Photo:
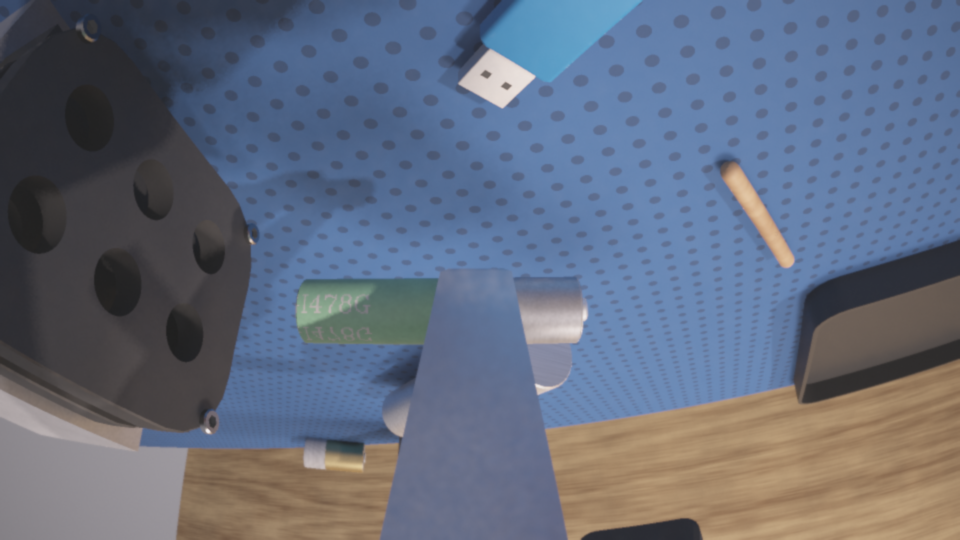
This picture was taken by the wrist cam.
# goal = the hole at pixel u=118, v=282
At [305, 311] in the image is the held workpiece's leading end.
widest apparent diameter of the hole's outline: 69 px
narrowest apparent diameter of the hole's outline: 47 px
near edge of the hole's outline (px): [94, 283]
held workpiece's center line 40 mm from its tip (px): [552, 310]
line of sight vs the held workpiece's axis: 70°
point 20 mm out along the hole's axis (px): [199, 272]
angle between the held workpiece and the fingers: 90°
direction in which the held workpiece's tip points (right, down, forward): [-1.00, 0.01, 0.01]
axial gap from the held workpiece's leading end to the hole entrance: 33.8 mm
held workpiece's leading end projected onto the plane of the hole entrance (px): [157, 320]
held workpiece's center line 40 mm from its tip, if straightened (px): [554, 291]

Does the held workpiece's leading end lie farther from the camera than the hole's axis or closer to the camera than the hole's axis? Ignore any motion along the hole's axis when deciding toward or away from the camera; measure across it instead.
farther

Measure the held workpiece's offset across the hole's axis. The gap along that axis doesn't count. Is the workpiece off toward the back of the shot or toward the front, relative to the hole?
Toward the back

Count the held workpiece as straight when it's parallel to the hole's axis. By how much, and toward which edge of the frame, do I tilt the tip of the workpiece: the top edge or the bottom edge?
5° toward the bottom edge

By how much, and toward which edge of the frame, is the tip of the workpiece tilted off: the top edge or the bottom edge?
5° toward the top edge

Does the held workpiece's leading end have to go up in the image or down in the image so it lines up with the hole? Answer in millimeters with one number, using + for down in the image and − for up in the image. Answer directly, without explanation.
-7.7

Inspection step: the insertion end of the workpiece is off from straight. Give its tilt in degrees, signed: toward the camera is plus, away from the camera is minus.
8°

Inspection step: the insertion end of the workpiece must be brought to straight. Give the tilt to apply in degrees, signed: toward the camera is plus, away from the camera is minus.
-8°
